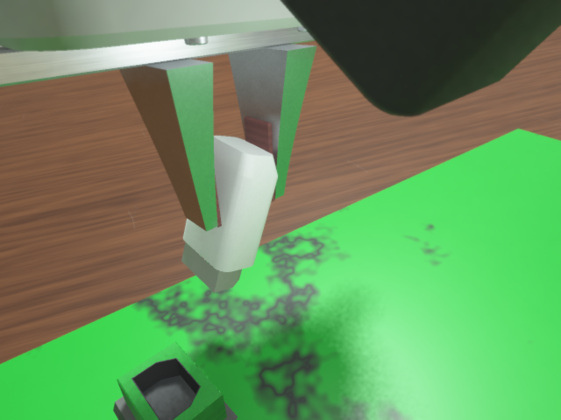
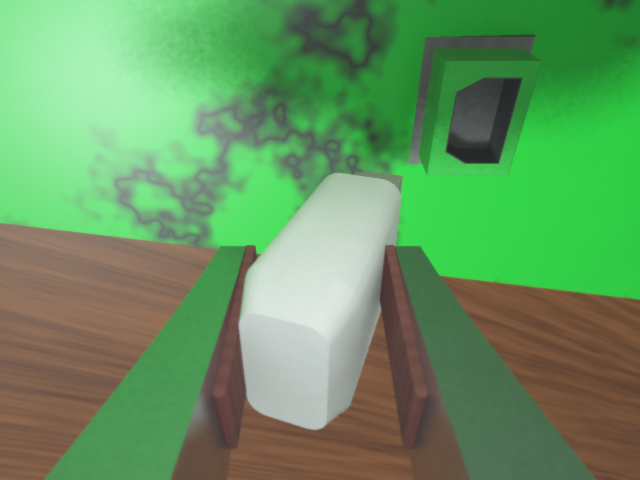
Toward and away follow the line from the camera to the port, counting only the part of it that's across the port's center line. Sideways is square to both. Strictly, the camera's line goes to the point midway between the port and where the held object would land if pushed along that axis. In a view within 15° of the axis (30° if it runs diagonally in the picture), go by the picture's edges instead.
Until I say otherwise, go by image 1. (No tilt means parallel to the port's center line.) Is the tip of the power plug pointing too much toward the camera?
Yes

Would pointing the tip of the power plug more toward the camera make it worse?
Yes

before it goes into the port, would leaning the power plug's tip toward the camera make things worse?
yes

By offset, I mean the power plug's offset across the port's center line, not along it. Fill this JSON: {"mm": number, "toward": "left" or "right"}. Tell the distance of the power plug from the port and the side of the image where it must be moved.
{"mm": 22.0, "toward": "left"}

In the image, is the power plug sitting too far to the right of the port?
Yes

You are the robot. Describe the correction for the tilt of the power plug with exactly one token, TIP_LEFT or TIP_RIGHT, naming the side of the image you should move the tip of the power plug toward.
TIP_RIGHT

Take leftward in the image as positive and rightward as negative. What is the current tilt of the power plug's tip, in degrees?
19°

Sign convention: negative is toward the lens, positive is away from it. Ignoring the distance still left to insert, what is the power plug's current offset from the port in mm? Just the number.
22.9
